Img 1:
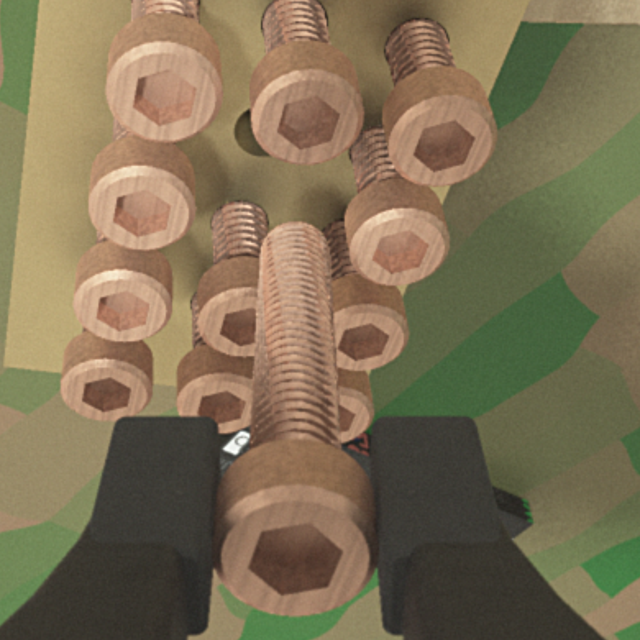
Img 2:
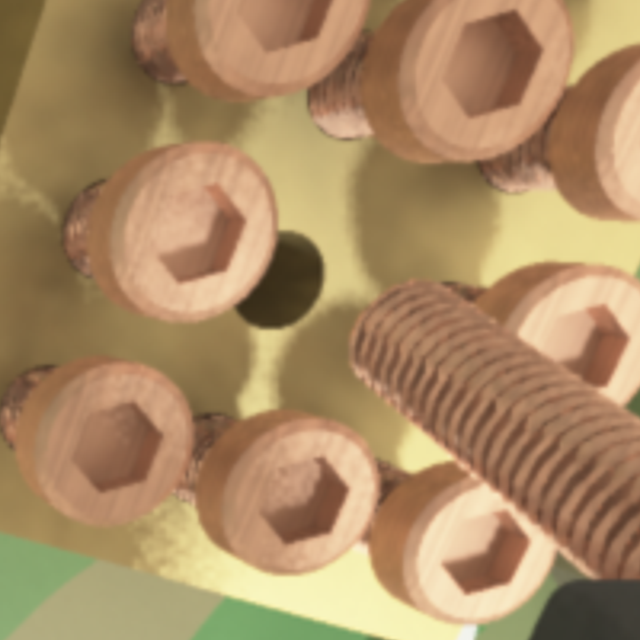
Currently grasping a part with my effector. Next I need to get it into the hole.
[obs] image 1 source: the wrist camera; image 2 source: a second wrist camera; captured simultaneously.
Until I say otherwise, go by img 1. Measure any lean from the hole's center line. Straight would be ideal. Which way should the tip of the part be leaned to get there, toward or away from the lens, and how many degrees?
Toward the lens, 16°
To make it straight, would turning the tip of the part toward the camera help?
Yes
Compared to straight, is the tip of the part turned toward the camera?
No
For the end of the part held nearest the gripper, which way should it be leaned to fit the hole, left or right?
right
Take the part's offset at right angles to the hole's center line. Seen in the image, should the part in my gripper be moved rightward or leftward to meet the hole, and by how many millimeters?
Leftward, 2.2 mm
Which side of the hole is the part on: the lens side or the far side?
the lens side
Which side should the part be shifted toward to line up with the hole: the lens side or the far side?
the far side
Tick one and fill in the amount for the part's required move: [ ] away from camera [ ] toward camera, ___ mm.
Away from camera, 2.2 mm
